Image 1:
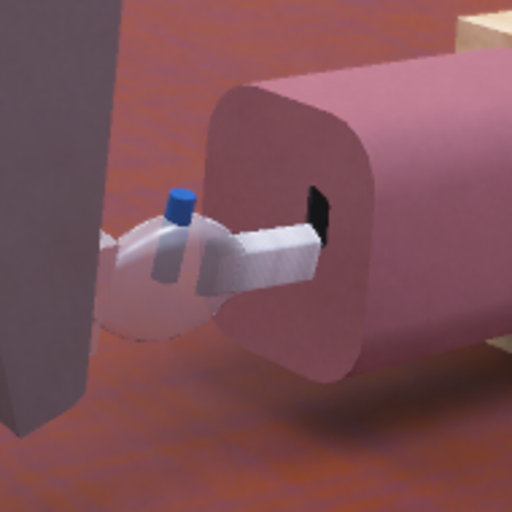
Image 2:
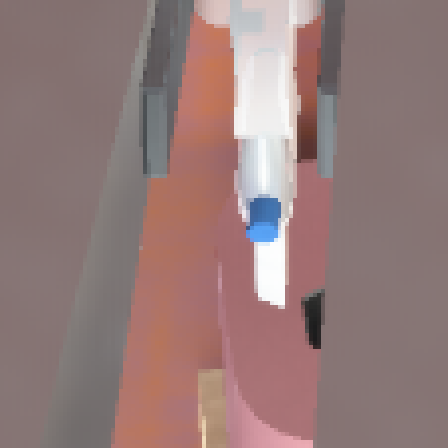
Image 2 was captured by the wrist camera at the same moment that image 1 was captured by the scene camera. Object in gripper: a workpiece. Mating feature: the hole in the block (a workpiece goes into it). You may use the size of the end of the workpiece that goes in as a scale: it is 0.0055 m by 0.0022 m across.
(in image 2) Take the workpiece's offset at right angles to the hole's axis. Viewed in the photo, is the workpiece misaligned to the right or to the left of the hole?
Left
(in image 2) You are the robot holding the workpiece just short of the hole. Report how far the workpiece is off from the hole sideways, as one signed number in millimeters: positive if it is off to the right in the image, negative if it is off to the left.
-3.9 mm
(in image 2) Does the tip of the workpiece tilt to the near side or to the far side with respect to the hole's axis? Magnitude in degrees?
far side, 3°
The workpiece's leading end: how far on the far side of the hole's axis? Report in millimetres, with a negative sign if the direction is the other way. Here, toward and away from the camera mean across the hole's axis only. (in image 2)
1.2
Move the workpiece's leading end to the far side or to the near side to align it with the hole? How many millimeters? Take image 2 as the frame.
near side, 1.2 mm
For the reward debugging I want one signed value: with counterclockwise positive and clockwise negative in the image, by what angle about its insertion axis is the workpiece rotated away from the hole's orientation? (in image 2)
-10°
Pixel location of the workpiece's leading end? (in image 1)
(310, 255)
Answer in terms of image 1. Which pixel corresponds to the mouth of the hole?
(317, 220)
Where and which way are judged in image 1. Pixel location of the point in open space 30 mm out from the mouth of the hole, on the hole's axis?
(51, 274)
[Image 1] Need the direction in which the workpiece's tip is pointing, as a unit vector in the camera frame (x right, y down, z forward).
[0.72, -0.01, 0.69]
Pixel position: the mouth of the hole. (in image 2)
(324, 319)
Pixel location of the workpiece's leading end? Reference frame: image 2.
(272, 276)
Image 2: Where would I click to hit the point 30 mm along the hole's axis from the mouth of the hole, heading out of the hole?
(318, 57)
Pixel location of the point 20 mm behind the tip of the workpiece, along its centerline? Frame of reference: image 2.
(267, 113)
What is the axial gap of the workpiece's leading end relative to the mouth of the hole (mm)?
4.0 mm
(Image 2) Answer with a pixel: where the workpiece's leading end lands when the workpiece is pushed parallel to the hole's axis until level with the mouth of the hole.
(273, 309)
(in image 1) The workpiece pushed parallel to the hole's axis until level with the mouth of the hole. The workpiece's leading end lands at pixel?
(342, 248)
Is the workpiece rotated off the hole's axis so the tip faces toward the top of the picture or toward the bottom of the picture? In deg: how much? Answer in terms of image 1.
down, 2°
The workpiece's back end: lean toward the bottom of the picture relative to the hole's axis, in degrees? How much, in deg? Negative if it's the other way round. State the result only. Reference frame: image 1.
-2
